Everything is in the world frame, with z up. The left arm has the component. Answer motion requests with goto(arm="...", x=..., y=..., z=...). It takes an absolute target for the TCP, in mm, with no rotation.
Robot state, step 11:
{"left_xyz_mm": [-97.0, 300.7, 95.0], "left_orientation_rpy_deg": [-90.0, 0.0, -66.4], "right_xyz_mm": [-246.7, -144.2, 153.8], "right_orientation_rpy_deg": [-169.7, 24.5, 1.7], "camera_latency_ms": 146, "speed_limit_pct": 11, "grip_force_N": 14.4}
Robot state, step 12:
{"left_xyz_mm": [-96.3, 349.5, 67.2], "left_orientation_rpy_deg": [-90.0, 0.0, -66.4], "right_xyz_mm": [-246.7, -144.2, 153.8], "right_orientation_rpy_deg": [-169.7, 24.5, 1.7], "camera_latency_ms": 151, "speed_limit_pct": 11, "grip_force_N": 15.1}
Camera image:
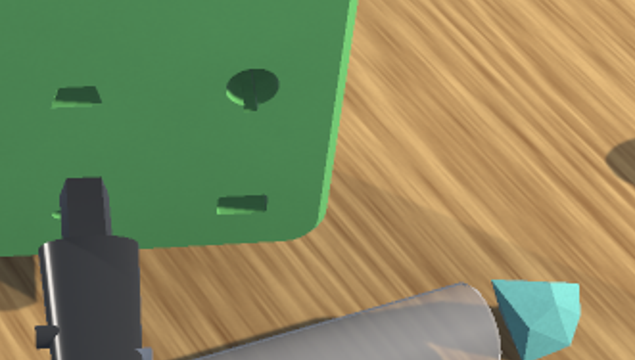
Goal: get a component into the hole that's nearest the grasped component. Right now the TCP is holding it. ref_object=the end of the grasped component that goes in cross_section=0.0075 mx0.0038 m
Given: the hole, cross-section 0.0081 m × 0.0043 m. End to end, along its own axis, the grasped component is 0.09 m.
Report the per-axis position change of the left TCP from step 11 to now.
[0.7, 48.8, -27.8]
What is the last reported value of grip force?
15.1 N
